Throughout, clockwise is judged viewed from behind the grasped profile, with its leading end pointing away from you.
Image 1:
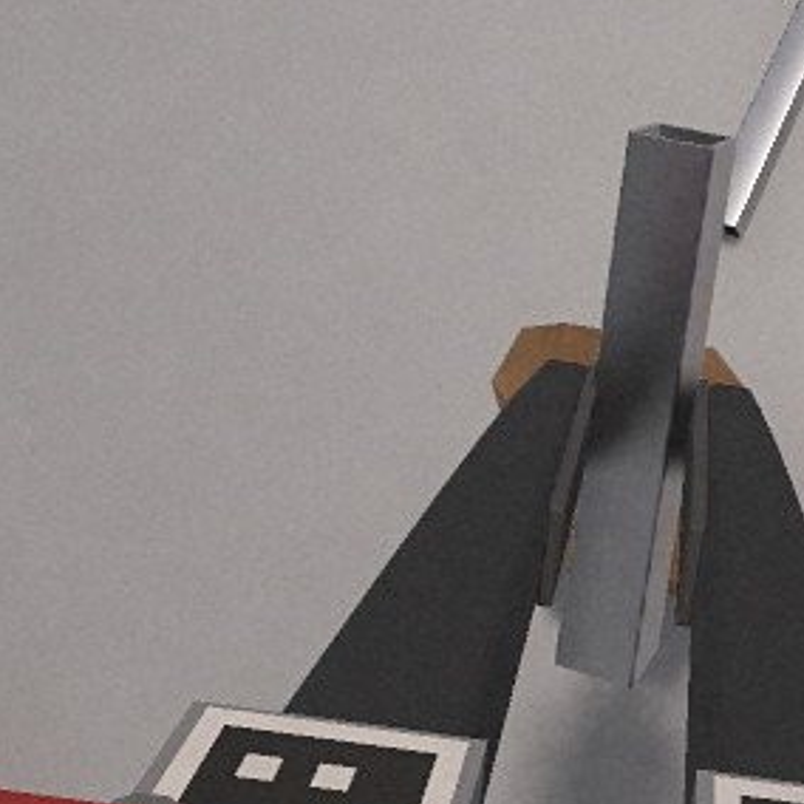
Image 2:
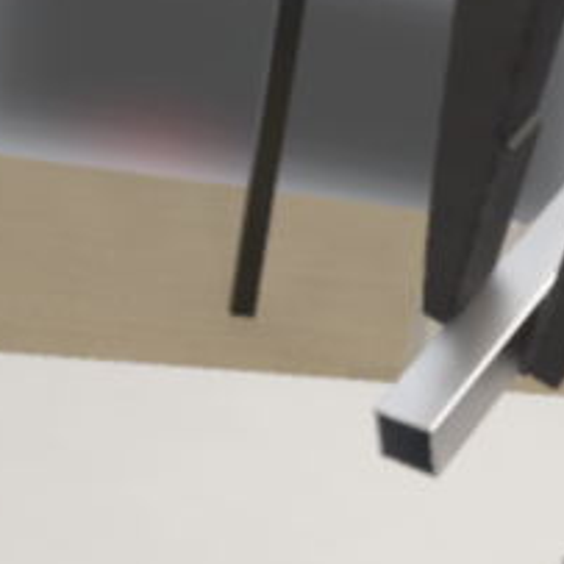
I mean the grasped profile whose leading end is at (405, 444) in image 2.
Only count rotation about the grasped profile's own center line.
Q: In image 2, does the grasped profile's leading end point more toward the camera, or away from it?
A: Toward

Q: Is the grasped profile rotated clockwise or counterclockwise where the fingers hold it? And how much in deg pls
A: Clockwise, 16 deg

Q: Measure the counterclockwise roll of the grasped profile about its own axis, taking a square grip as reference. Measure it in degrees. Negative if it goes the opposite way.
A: -16
